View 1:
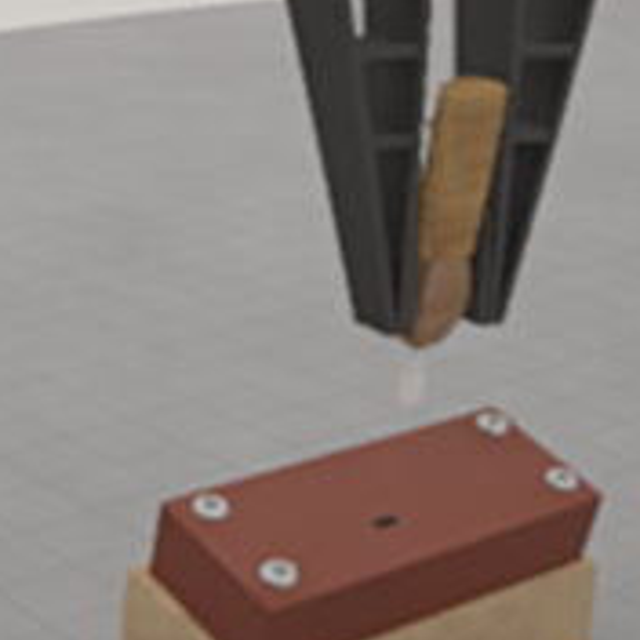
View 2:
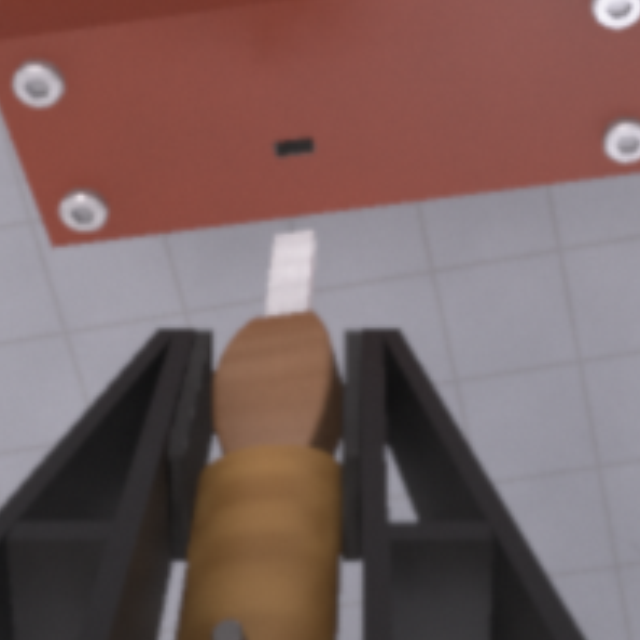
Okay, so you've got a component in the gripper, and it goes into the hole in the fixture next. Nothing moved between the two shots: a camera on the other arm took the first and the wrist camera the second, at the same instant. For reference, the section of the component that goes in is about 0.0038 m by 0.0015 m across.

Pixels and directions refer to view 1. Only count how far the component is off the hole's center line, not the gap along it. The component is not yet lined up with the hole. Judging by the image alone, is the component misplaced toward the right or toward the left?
Toward the left

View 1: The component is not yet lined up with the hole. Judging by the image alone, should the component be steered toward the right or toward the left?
Toward the right

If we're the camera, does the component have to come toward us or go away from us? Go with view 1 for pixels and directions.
toward us

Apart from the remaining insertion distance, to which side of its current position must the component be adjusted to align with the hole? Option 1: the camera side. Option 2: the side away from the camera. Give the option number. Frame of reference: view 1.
1

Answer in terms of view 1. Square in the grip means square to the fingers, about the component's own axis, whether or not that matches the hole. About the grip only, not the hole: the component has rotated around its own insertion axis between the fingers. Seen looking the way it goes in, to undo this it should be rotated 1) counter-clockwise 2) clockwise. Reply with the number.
2

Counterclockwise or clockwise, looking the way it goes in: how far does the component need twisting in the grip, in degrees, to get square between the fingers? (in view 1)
clockwise, 12 degrees

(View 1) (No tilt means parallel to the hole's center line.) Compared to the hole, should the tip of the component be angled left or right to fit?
Left.
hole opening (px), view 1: (385, 521)
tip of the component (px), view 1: (405, 408)
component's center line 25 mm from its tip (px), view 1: (436, 264)
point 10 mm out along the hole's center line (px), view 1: (399, 470)
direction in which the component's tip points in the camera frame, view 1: [-0.08, 0.77, 0.63]
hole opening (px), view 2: (294, 147)
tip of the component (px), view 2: (295, 238)
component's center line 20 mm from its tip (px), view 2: (279, 400)
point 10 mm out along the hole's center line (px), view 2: (290, 207)
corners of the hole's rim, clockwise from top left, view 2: (272, 142), (311, 137), (315, 152), (276, 157)
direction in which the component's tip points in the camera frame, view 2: [0.02, -0.51, 0.86]
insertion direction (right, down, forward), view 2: [0.00, -0.53, 0.85]
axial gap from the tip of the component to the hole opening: 18.8 mm
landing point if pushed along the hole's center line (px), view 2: (303, 120)
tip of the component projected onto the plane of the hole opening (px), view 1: (379, 507)
